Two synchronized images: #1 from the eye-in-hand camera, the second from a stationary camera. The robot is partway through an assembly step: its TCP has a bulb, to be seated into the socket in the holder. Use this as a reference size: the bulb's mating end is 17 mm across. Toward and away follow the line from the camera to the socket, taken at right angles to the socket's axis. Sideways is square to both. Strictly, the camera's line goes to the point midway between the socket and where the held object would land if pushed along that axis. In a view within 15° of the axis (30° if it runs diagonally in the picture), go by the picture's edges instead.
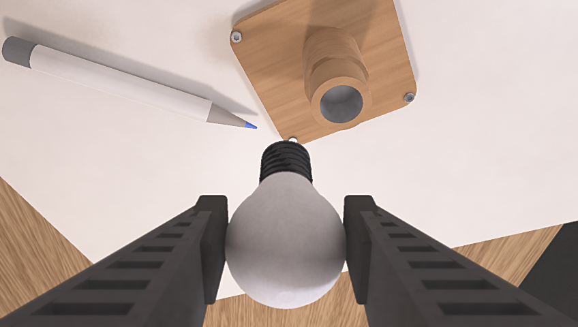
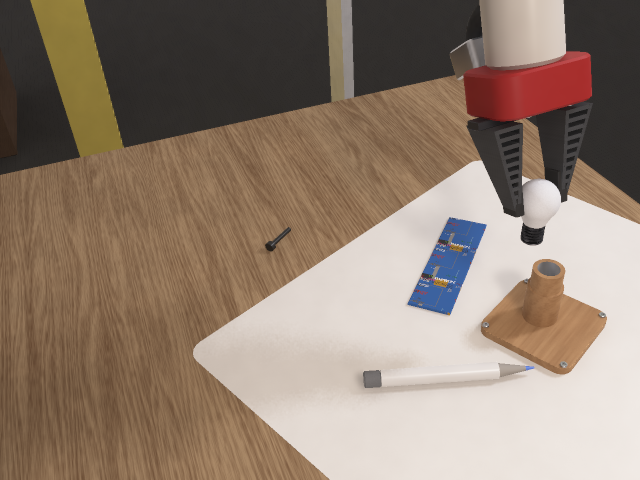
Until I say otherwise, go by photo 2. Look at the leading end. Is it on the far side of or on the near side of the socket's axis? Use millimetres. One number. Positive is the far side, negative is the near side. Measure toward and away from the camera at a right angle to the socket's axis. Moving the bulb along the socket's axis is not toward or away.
-16
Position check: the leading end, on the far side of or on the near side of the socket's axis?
near side
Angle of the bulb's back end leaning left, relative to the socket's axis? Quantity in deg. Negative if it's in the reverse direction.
0.0
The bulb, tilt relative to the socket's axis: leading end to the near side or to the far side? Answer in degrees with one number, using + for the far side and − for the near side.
0.0
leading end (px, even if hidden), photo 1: [285, 159]
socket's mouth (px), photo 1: [341, 104]
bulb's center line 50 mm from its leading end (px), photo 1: [285, 288]
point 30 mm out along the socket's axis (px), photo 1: [350, 146]
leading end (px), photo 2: [531, 239]
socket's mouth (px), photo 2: [548, 268]
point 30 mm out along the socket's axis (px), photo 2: [554, 239]
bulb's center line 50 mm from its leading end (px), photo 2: [540, 184]
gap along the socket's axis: 38 mm
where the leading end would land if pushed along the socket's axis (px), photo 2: [524, 277]
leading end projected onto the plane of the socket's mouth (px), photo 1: [285, 103]
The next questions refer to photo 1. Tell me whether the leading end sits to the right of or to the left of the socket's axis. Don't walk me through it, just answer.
left
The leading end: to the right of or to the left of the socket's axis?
left
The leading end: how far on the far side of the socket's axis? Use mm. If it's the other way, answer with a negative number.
-4
